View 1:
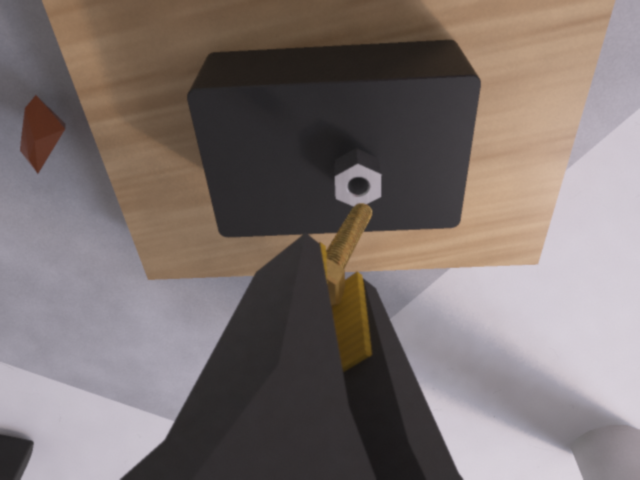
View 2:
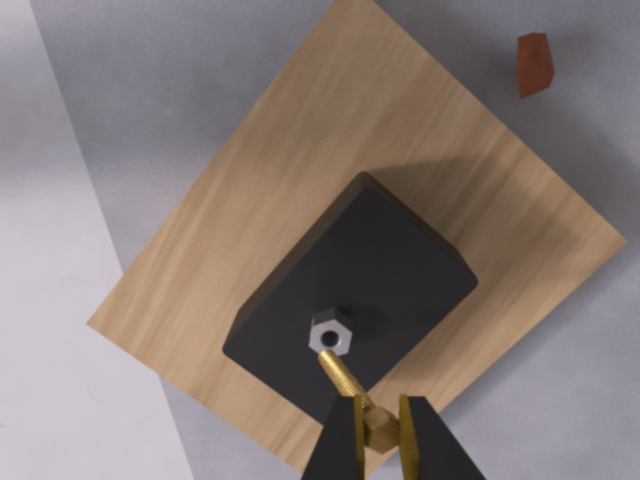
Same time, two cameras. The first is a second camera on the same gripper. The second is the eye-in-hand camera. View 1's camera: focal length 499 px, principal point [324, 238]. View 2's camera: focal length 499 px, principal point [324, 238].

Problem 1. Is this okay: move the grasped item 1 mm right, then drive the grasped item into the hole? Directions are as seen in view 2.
No. Tilt the grasped item's back end 20.3 degrees left and 4.2 degrees to the far side, pivoting on its leading end. Then make that move, and push it straight in.
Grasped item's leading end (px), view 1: [362, 211]
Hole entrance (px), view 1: [358, 186]
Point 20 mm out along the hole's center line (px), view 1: [363, 236]
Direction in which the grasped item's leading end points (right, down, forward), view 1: [0.28, -0.42, 0.86]
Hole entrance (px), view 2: [330, 339]
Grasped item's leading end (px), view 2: [326, 356]
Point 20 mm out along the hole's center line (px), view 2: [329, 378]
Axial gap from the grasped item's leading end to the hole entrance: 10 mm
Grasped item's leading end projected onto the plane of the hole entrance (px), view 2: [327, 338]
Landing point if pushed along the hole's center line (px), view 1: [359, 189]
